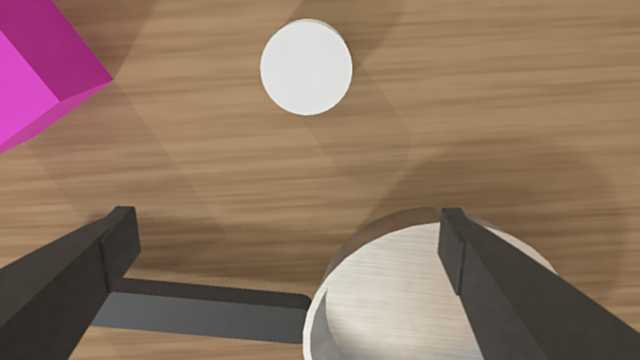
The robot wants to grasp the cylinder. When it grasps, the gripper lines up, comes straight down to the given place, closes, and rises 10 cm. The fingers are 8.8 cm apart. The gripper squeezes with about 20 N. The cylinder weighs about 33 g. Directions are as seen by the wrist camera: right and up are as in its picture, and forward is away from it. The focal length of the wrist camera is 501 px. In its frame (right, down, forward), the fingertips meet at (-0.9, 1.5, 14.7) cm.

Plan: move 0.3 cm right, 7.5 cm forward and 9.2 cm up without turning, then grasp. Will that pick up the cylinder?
No

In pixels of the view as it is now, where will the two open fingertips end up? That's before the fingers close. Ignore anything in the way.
(206, 5) and (405, 5)

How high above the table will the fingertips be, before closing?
1.6 cm

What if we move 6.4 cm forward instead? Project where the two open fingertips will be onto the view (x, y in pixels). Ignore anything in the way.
(193, 214) and (402, 215)

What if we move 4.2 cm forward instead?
(178, 218) and (412, 219)
